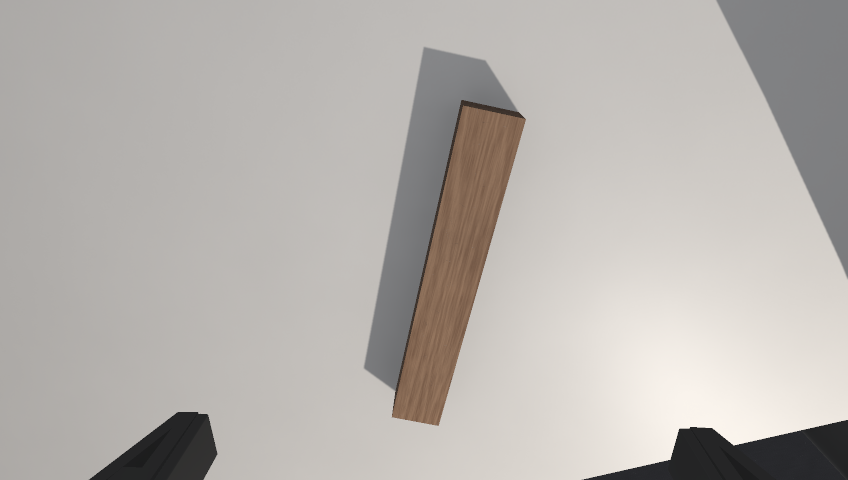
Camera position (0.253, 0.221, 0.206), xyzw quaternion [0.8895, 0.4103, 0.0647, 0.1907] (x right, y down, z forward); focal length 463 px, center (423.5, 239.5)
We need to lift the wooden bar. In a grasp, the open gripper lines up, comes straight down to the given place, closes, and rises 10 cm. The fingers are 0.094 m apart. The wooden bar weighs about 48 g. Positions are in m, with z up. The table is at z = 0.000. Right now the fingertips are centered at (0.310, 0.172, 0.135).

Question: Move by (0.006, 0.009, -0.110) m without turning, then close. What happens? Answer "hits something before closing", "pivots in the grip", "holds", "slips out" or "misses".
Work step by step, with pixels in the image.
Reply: Open fingertips: (356, 231) and (579, 235)
Their height above the table: 0.024 m
Way in: clear.
Between the pads: nothing. They close 0.004 m short of it.
Answer: misses

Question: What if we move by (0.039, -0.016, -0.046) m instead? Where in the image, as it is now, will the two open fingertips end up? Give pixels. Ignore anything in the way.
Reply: (338, 417) and (624, 426)

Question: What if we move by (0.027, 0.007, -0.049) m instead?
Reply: (364, 354) and (666, 362)

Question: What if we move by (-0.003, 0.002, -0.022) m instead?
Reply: (250, 351) and (632, 361)

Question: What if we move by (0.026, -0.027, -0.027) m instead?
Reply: (265, 458) and (589, 469)

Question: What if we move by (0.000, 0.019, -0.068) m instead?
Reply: (342, 248) and (629, 252)

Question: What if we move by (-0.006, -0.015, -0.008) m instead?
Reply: (168, 422) and (582, 435)

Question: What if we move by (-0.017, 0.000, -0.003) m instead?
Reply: (155, 374) and (622, 386)
